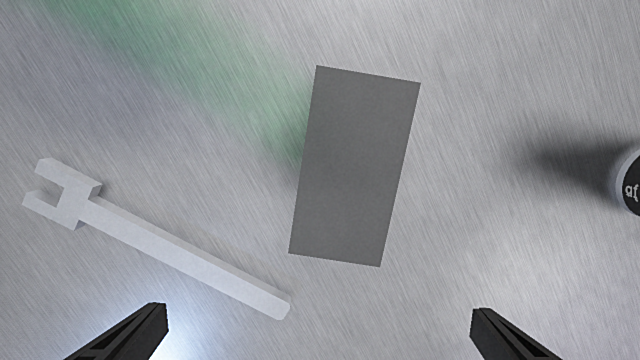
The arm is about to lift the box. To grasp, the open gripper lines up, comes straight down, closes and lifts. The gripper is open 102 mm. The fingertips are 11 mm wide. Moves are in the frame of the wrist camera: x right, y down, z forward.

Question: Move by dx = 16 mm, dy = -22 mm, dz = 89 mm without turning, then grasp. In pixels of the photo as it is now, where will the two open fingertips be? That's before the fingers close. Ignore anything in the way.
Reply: [262, 219] and [426, 221]

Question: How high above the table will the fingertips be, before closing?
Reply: 28 mm

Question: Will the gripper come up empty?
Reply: Yes
